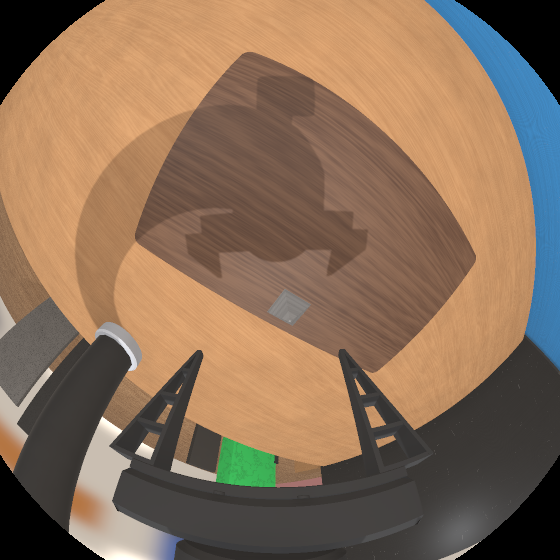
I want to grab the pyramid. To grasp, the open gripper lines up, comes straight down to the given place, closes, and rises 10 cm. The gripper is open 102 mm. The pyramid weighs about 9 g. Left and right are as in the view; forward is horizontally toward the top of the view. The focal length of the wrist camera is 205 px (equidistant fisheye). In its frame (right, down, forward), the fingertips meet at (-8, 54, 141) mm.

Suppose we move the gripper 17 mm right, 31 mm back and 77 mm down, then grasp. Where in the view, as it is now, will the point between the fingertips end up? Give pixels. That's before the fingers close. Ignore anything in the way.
(288, 325)

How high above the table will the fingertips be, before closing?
5 mm

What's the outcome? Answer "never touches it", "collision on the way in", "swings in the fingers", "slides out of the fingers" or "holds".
slides out of the fingers
